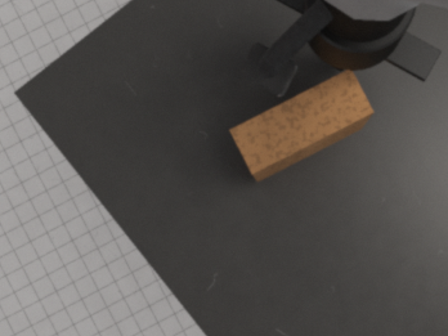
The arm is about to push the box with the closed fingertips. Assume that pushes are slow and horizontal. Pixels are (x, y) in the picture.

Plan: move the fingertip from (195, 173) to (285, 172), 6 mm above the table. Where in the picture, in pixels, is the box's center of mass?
(300, 129)

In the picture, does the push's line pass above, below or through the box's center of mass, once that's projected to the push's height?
Below it

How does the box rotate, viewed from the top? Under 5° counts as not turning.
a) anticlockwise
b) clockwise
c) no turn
a
